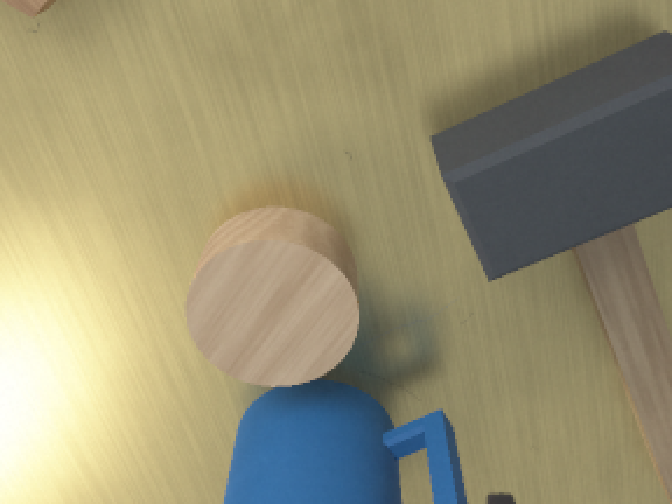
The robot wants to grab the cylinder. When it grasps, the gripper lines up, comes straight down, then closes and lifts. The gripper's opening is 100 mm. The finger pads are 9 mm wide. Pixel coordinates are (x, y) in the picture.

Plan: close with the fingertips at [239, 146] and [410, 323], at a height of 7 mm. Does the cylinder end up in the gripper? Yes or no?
No
